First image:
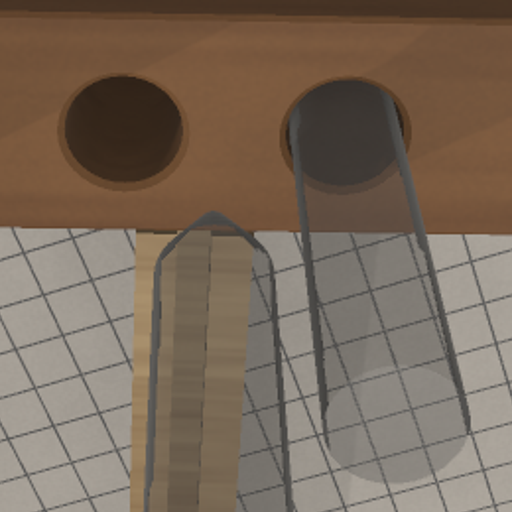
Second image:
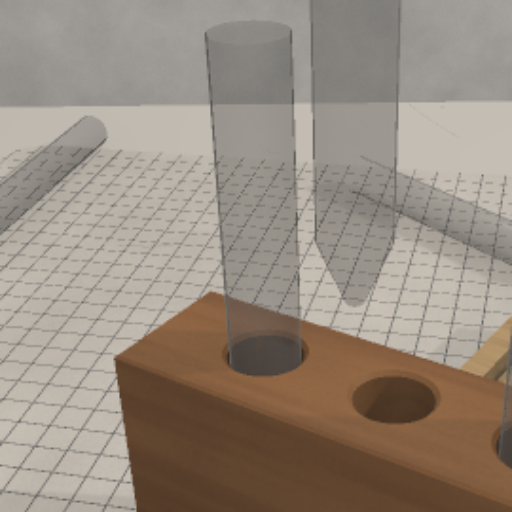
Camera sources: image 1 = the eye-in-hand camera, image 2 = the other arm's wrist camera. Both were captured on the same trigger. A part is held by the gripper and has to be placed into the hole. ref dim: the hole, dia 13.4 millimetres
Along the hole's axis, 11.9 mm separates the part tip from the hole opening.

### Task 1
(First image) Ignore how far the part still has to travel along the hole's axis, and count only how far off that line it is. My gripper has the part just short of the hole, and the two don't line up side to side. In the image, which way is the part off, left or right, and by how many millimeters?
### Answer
Right, 10.2 mm
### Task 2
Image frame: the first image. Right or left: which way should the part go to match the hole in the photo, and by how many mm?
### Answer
Left, 10.2 mm
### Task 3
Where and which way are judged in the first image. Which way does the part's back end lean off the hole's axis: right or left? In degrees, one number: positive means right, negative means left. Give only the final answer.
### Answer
0
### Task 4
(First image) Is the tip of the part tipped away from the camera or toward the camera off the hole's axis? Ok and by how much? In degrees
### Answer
0 degrees
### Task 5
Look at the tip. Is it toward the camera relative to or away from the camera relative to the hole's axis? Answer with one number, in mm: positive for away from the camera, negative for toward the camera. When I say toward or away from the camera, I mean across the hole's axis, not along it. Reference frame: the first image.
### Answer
4.5
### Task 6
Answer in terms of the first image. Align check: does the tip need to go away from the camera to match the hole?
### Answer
No
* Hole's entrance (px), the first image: [123, 133]
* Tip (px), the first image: [213, 223]
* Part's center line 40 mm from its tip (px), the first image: [217, 453]
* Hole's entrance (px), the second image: [393, 395]
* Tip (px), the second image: [354, 301]
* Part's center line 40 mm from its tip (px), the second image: [355, 52]
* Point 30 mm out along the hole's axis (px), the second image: [398, 224]
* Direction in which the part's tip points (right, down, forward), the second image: [0.02, 0.84, 0.54]
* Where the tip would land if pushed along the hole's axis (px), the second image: [354, 363]
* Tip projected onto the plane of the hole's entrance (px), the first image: [212, 171]
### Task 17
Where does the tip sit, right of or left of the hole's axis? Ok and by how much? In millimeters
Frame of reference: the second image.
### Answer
Left, 6.5 mm
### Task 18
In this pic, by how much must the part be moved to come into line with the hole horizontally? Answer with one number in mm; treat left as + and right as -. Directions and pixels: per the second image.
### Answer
-6.5 mm
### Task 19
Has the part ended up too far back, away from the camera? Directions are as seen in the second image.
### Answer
Yes
